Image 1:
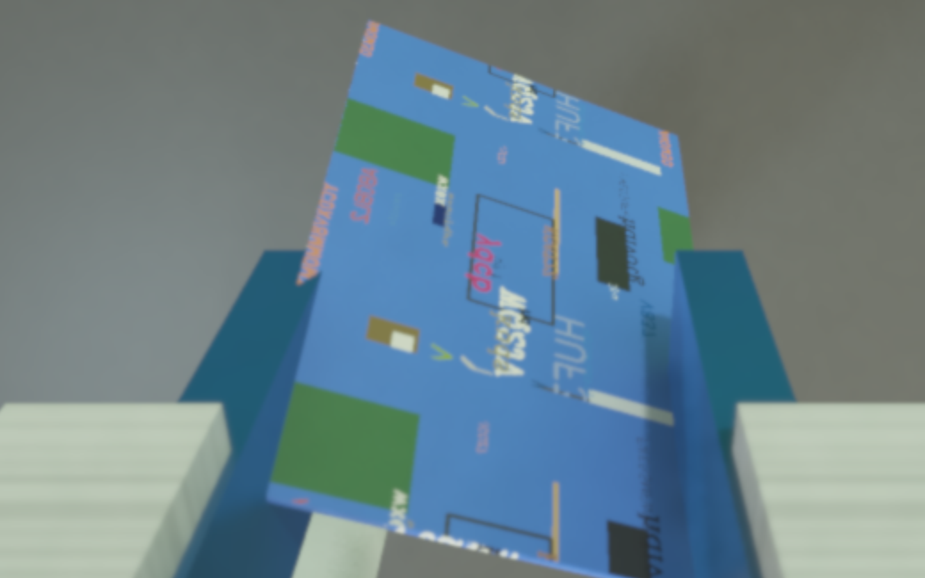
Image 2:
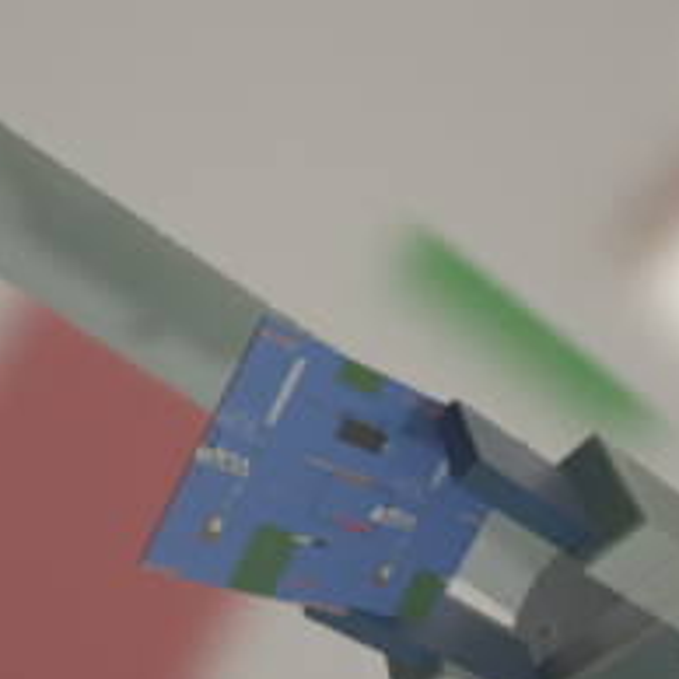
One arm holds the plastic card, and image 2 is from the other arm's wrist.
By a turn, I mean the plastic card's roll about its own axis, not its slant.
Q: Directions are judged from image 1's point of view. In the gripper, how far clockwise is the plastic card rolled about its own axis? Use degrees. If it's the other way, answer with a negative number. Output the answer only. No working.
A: 24

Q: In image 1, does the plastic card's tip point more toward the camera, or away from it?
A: away

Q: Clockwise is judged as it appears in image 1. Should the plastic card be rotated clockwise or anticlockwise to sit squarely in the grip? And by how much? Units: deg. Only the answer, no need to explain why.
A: anticlockwise, 24°

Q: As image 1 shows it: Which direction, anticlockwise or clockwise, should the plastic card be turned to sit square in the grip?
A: anticlockwise
